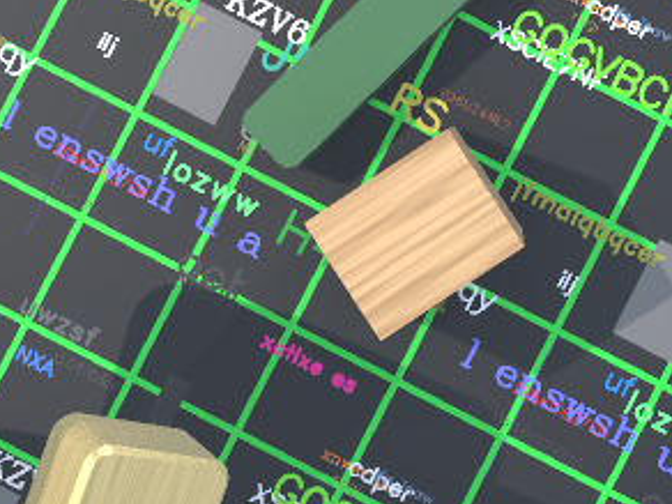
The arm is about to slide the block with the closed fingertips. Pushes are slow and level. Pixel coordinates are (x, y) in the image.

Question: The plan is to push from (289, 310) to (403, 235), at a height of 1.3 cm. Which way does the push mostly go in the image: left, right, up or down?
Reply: right

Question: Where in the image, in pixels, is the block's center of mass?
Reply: (420, 226)

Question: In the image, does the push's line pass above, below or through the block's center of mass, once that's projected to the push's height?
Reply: Through it

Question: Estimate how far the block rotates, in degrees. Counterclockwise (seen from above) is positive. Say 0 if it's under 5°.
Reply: 0
